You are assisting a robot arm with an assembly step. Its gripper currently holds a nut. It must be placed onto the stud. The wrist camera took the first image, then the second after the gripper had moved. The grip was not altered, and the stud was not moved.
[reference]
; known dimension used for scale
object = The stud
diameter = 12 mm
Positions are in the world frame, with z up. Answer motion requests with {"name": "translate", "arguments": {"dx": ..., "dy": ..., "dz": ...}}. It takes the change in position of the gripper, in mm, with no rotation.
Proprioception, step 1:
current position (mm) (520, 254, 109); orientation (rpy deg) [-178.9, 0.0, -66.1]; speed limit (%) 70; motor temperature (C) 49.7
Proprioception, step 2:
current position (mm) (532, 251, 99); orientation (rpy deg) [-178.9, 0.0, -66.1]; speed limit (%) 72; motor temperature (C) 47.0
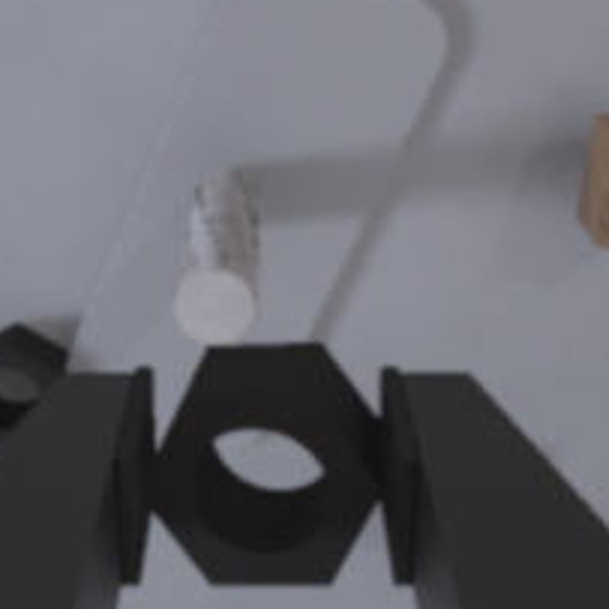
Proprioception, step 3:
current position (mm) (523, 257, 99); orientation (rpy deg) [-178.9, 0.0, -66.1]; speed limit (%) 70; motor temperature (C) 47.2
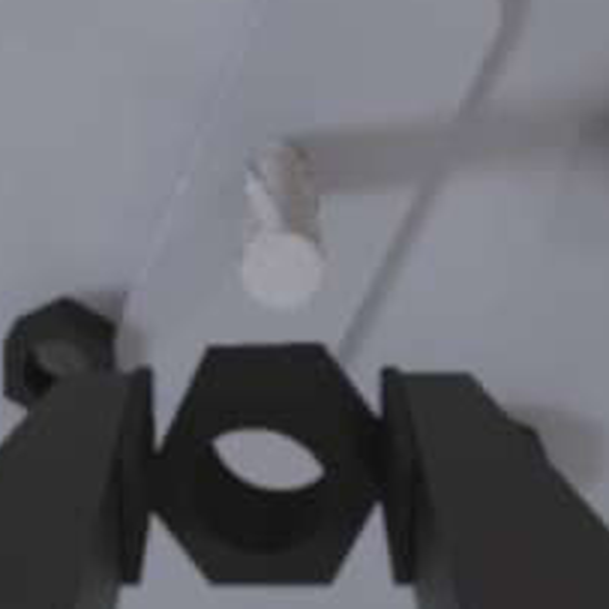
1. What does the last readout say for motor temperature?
47.2 C

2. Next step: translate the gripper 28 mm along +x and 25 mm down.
{"name": "translate", "arguments": {"dx": 28, "dy": 0, "dz": -25}}

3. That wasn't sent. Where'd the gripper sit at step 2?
(532, 251, 99)

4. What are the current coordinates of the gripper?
(523, 257, 99)
